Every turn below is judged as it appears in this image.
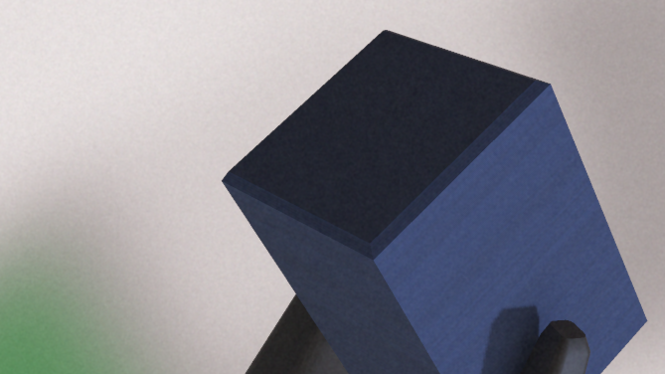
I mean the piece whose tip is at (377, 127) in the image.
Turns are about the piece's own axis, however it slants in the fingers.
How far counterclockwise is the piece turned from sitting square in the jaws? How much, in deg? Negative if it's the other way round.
+13
